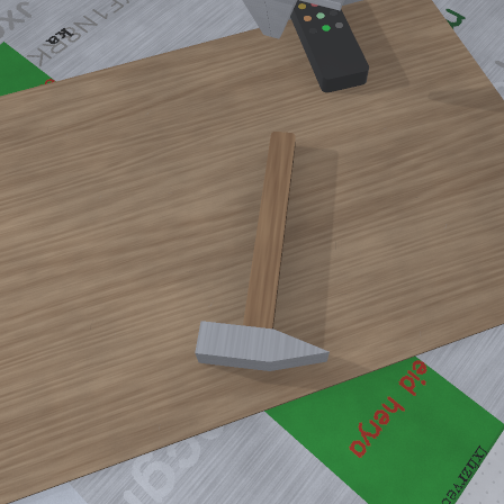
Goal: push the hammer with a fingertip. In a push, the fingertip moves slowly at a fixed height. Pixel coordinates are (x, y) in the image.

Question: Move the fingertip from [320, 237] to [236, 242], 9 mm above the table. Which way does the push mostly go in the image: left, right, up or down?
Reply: left

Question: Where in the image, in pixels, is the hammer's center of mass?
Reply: [253, 332]

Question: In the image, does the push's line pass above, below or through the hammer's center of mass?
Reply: Above it

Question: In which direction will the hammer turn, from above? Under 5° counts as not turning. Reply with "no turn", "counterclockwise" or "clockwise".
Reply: counterclockwise
